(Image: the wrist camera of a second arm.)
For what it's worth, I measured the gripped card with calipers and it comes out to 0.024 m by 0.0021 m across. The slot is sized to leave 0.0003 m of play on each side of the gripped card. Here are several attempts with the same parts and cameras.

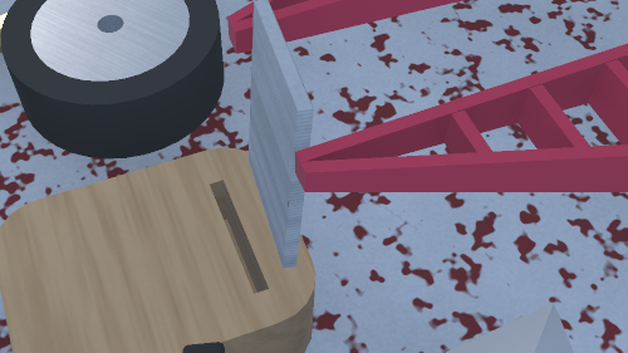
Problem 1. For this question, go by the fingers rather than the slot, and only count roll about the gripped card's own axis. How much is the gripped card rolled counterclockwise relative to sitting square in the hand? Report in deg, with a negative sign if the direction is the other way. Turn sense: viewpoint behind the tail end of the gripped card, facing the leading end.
-6.9
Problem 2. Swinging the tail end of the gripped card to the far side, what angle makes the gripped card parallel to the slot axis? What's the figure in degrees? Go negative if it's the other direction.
-6.5
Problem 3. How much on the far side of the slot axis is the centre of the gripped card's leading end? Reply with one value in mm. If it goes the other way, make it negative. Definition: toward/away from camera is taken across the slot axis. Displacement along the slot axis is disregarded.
-4
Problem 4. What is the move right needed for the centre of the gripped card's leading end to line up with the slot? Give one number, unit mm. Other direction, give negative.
-6
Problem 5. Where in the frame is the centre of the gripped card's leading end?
(270, 211)
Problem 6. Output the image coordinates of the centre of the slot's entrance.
(237, 234)
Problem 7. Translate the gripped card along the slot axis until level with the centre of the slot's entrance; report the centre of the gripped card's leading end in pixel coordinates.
(271, 249)

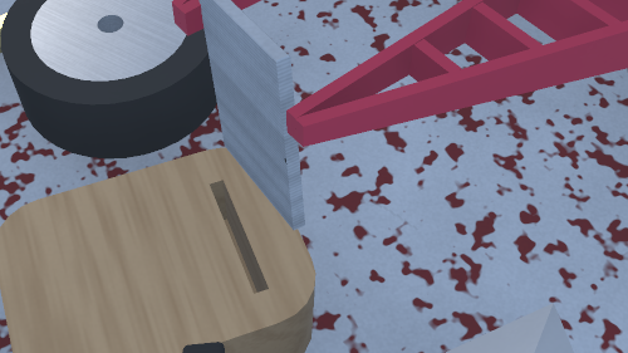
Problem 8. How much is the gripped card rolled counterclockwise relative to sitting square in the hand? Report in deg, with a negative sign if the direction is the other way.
-8.2
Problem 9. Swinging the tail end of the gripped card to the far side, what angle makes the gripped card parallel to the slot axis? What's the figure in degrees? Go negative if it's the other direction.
-9.2
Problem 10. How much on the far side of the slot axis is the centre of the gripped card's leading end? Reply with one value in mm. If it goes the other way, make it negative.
2
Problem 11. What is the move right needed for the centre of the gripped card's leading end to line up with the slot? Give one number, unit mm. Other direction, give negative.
-5
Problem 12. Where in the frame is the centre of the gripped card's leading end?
(262, 184)
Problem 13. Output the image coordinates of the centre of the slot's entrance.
(237, 234)
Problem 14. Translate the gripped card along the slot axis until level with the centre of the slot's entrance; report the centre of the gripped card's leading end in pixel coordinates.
(264, 224)

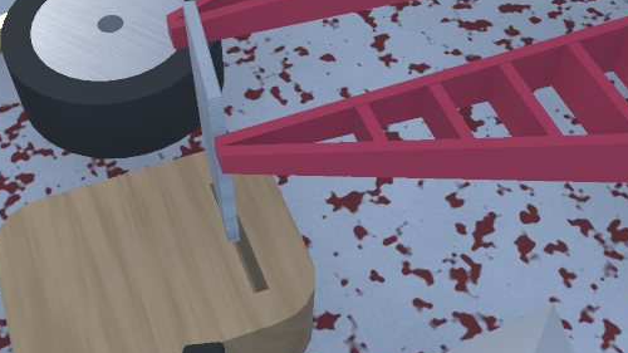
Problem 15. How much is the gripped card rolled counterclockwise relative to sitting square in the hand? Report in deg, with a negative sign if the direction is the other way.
-6.1
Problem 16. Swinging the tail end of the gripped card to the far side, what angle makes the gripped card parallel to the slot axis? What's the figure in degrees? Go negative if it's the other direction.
-6.4
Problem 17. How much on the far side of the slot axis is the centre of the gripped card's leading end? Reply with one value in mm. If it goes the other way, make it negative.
7
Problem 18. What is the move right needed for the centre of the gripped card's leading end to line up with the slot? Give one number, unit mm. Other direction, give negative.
2
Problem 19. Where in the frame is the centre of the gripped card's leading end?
(221, 191)
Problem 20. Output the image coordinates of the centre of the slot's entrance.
(237, 234)
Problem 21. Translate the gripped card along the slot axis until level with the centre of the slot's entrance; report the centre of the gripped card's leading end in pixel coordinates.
(222, 202)

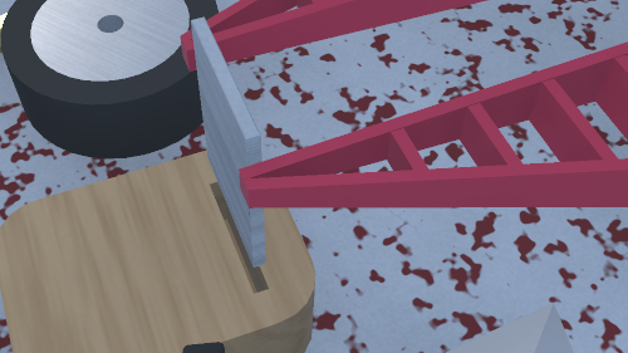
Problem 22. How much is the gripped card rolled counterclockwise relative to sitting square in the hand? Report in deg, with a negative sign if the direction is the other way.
0.0
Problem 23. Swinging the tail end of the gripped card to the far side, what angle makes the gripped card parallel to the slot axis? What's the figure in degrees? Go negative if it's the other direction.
0.0
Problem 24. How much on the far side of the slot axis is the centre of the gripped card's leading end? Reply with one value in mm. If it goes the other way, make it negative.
0
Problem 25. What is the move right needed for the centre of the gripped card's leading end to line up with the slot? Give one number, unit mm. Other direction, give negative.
0
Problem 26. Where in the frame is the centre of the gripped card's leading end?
(235, 209)
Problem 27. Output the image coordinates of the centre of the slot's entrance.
(237, 234)
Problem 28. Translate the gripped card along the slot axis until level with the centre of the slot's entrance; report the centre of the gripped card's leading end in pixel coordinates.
(237, 234)
